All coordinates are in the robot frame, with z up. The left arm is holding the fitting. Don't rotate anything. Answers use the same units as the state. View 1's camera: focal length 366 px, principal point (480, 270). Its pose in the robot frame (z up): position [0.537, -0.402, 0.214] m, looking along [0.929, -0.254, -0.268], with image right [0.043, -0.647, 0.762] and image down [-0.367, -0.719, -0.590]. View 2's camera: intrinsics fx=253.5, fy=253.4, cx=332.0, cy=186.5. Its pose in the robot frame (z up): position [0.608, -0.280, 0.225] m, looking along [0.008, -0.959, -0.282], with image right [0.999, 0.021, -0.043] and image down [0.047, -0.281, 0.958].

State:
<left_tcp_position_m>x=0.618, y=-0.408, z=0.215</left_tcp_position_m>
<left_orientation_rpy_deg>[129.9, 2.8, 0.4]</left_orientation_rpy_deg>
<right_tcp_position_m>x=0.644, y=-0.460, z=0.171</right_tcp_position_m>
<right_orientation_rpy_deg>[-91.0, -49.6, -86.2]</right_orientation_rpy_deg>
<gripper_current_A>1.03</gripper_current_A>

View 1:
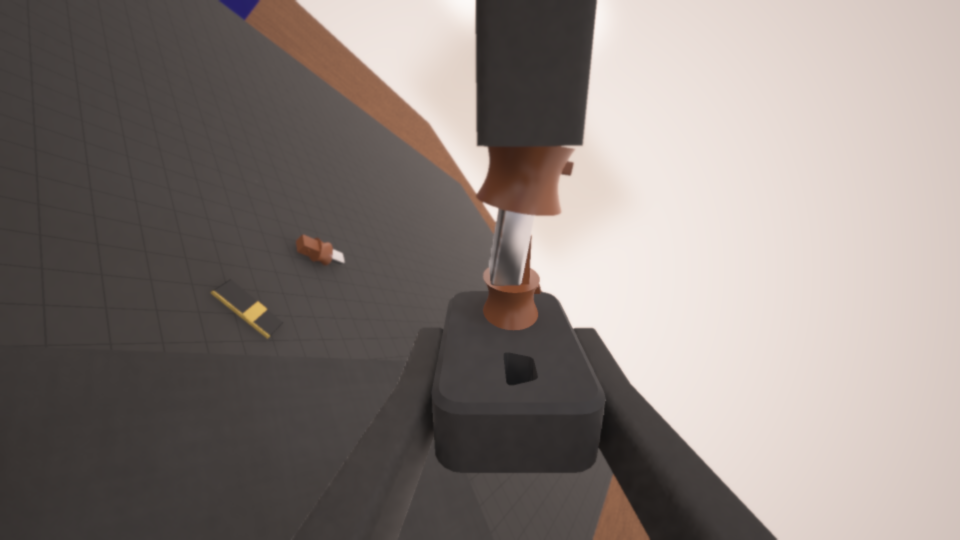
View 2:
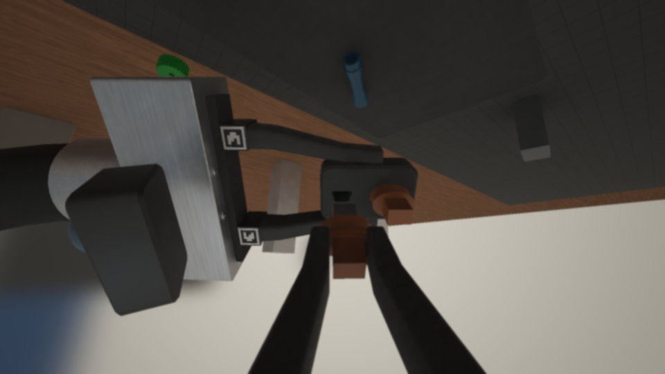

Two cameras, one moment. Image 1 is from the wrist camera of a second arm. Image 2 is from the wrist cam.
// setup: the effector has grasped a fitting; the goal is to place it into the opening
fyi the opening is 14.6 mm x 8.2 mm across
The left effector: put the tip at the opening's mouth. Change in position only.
x=0.000, y=-0.022, z=-0.013
